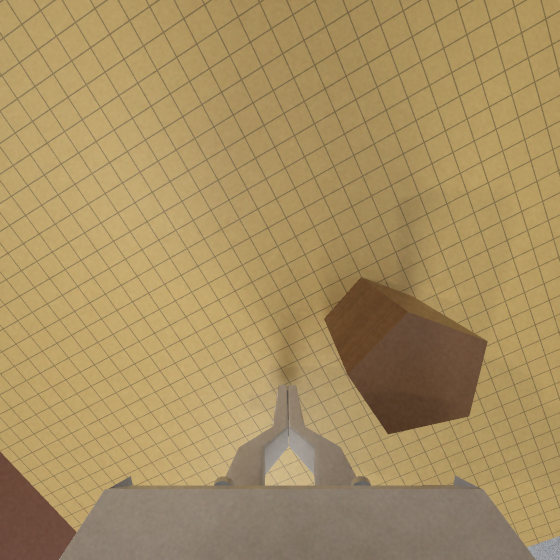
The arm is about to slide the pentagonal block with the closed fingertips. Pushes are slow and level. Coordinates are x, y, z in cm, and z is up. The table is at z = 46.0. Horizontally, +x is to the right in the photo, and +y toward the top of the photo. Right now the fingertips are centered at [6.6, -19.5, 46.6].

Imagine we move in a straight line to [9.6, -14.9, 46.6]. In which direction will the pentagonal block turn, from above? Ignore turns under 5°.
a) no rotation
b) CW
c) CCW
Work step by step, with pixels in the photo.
The push goes from [287, 394] to [357, 300].
In the photo, it goes mostly up.
The center of mass is at [389, 343]. Projected to the push's height, it's at [374, 325].
The push's line passes left of the center of mass.
Pushing up, left of the center of mass, turns it clockwise.
Answer: b
